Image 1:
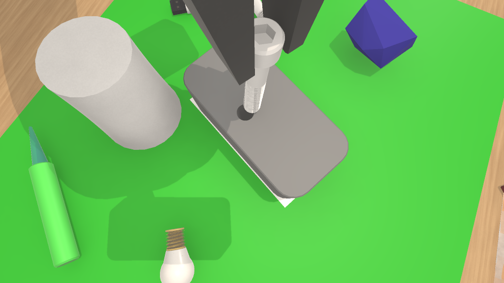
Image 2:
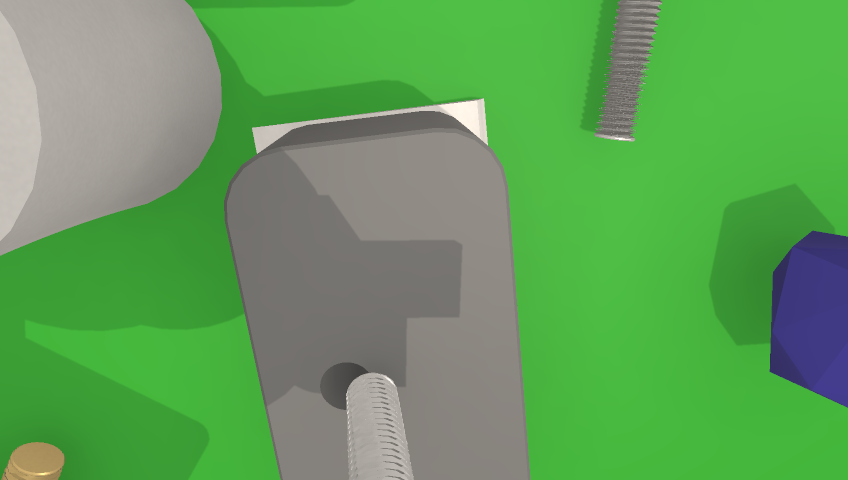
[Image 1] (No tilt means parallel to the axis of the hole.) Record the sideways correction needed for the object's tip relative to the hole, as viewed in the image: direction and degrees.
Right, 5°
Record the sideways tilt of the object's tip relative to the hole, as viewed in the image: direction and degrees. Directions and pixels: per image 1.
Left, 5°
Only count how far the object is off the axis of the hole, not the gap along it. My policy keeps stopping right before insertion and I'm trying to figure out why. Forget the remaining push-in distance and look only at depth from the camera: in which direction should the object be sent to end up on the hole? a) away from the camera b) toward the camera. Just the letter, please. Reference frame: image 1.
b
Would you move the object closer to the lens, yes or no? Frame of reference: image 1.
Yes
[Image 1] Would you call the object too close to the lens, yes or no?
No
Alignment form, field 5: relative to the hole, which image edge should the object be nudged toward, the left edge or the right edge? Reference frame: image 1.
Left edge
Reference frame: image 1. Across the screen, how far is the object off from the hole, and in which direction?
4.2 mm to the right
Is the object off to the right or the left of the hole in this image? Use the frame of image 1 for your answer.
The right
